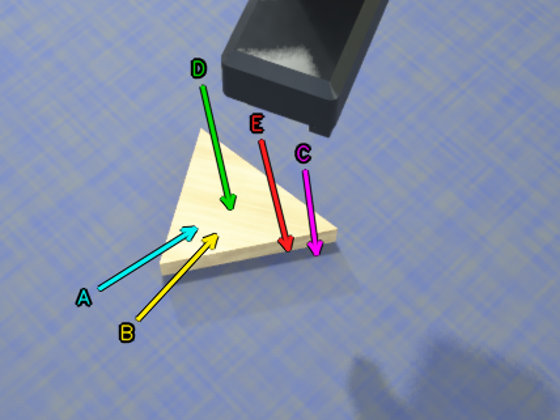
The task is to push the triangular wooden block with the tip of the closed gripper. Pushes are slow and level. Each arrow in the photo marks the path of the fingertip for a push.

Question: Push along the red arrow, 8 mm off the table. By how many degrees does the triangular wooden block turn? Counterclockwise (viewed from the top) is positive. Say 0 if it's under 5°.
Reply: -29
